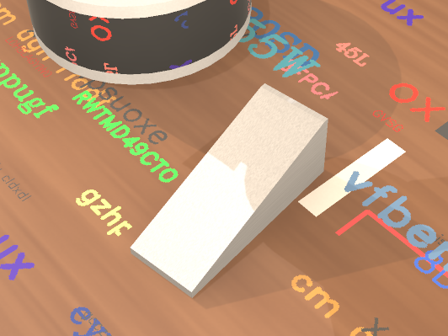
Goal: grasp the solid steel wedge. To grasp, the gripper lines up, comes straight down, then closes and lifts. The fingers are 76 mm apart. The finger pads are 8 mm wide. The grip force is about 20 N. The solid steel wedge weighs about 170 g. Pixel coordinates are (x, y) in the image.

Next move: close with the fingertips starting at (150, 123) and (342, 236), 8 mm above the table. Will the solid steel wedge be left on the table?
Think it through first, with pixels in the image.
Way in: clear.
The fingers overlap it by 10 mm from their tips.
Width at the pads: 24 mm
Once gripped, the pads press on it head-on.
Weight: about 170 g
Center of mass: (247, 177), 1 mm horizontally from the middle of where it's gripped
The pads can hold that.
Answer: No
